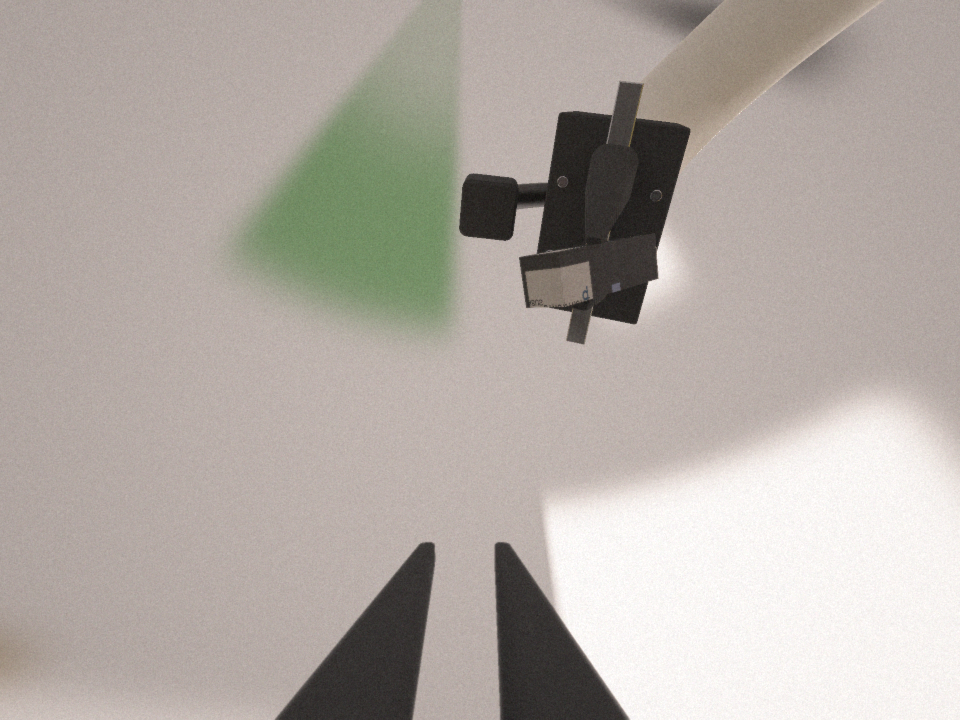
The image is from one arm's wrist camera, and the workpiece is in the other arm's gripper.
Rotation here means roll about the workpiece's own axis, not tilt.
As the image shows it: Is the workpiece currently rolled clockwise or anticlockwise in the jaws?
anticlockwise

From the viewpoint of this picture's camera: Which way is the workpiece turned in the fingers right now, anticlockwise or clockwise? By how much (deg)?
22 degrees anticlockwise

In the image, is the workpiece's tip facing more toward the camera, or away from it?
toward
